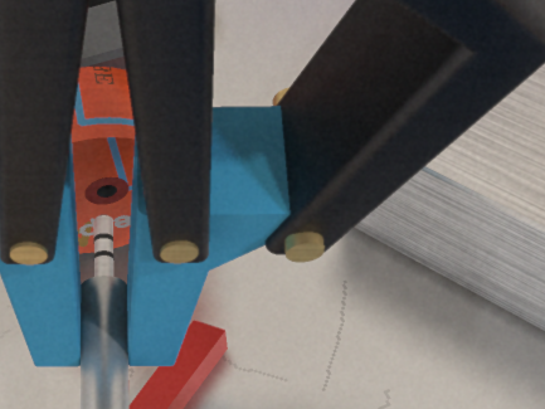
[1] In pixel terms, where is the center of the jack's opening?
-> (106, 191)
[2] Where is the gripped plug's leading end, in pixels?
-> (103, 218)
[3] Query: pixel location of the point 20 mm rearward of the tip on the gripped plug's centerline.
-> (104, 317)
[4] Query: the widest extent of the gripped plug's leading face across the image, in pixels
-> 13
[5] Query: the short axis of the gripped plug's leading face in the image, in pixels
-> 7
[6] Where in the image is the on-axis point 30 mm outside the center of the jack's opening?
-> (132, 333)
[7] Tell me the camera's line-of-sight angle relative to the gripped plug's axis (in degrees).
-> 58
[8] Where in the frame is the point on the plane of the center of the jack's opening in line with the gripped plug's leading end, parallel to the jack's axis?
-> (97, 183)
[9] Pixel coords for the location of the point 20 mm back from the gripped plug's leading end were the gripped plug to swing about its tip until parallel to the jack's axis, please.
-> (120, 315)
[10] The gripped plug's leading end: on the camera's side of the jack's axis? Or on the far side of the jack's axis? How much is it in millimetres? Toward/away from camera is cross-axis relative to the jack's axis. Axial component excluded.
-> 3 mm to the camera's side
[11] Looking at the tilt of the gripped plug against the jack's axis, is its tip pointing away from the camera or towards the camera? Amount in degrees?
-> 0°
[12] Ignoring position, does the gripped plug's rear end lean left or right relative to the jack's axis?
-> Left
